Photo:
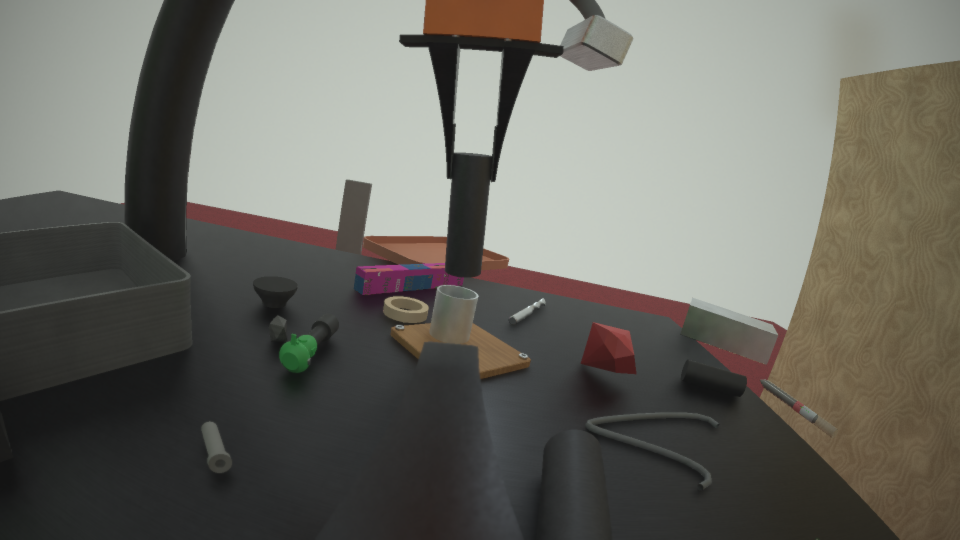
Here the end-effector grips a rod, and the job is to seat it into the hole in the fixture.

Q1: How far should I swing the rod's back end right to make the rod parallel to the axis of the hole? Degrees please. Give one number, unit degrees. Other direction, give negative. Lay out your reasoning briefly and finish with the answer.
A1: Tip at [462, 271]
50 mm back along its center line: [468, 205]
If it were straight, that would be at [476, 205]
The difference has a component of 7.6 px left
At about 1.4 px/mm, that's 7.6 / 1.4 = 5.4 mm
Its back end leans asin(5.4 / 50) = 6° that way, so its tip points right
=> 6

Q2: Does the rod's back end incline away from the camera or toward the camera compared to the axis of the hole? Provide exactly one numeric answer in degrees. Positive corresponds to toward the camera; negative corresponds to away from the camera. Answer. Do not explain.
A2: 6
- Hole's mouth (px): [457, 292]
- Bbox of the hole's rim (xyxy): [439, 285, 476, 298]
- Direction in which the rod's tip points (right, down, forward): [-0.09, 0.94, 0.33]
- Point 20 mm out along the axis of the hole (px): [463, 265]

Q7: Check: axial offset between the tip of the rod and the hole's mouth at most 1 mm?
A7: No
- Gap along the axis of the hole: 11.9 mm
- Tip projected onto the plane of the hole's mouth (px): [459, 286]
